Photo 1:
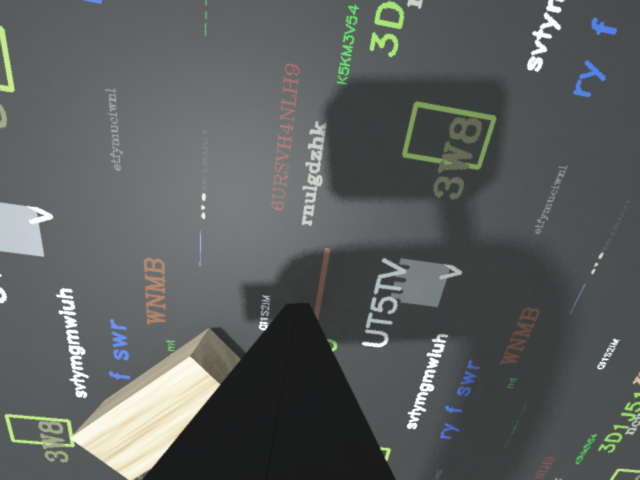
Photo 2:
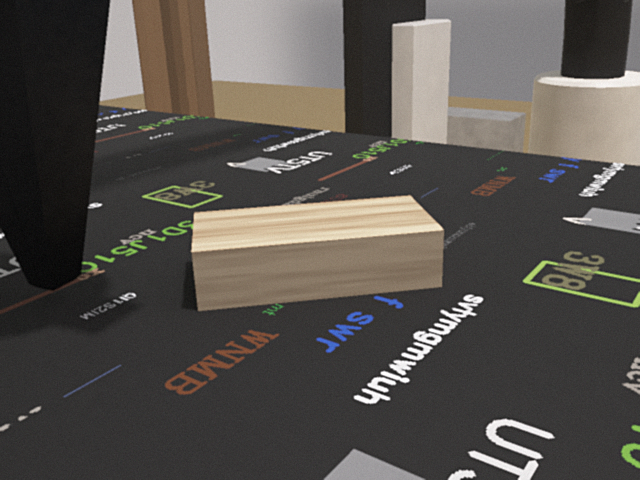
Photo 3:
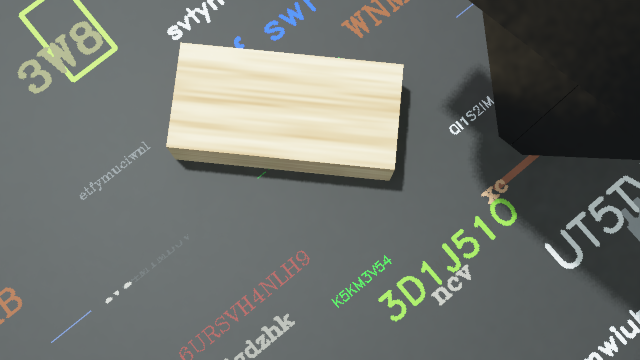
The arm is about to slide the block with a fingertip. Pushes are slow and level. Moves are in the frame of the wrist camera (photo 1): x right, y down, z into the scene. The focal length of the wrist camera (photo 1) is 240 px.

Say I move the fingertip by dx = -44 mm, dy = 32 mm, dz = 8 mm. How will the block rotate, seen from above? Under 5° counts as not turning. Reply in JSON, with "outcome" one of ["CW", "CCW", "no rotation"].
{"outcome": "no rotation"}
